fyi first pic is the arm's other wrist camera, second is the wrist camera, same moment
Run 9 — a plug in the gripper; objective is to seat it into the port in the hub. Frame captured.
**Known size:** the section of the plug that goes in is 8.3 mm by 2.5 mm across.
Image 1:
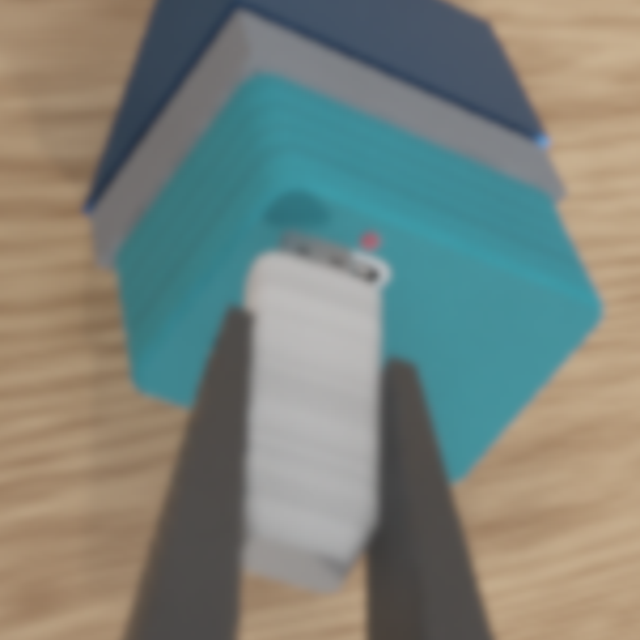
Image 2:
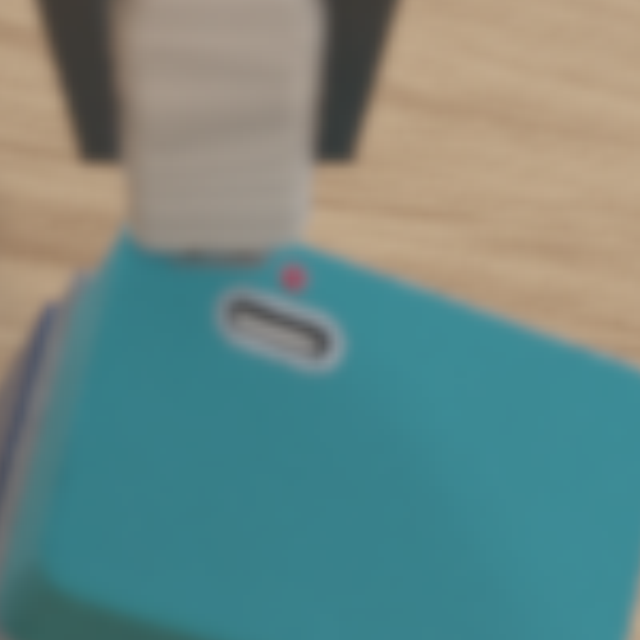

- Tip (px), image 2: (217, 254)
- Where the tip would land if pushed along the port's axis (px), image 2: (208, 268)
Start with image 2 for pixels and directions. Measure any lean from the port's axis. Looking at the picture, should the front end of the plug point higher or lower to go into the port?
higher
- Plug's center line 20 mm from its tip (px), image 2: (217, 125)
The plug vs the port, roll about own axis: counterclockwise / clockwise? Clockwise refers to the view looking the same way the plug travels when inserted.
Counterclockwise
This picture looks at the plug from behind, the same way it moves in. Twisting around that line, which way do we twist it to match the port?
Clockwise.
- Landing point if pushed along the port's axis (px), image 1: (311, 230)
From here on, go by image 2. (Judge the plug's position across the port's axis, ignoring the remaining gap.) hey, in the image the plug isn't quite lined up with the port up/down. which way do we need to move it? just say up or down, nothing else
down
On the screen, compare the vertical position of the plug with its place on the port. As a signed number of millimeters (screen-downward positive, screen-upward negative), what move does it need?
+4 mm
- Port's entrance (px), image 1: (346, 267)
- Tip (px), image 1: (316, 247)
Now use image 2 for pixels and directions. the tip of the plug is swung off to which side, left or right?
right
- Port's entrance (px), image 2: (279, 329)
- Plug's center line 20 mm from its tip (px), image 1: (308, 373)
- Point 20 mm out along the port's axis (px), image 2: (364, 228)
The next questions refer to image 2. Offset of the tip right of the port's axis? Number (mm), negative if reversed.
-6
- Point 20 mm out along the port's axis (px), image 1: (390, 409)
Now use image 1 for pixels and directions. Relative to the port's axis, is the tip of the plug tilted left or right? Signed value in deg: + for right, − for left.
12
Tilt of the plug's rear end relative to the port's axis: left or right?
Left
